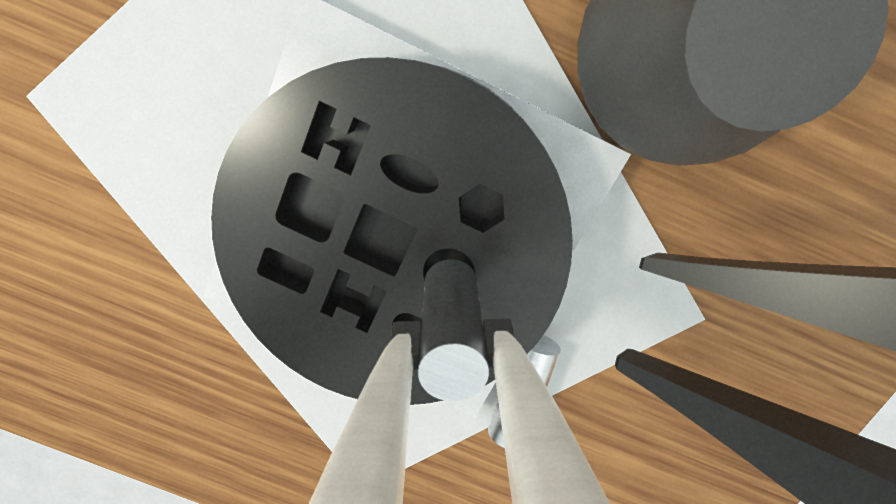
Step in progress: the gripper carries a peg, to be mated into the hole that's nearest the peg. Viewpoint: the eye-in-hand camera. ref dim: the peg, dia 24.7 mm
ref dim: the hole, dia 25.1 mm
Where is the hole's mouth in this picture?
(448, 273)

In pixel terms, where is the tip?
(450, 283)

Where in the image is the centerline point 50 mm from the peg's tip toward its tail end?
(452, 344)

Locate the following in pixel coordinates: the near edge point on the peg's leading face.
(455, 259)

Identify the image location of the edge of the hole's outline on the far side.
(444, 296)

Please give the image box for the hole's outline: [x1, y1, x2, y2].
[422, 248, 474, 296]

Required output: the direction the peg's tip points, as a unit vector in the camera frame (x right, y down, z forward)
[-0.01, -0.41, 0.91]

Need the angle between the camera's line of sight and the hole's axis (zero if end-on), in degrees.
21.9°

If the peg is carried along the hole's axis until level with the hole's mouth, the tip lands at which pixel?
(451, 278)

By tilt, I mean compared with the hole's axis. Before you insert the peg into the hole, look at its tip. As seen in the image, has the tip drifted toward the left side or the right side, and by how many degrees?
The left side, 5.9 degrees

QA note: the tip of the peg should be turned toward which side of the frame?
Right

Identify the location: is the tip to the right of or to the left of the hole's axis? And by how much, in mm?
right, 1.9 mm

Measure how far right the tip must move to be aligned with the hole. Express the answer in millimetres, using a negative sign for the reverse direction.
-1.9

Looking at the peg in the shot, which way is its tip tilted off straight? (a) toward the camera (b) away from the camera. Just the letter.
a

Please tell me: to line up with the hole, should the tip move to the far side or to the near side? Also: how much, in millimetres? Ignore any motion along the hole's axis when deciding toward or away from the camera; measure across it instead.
near side, 2.5 mm

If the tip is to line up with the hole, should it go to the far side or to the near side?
near side
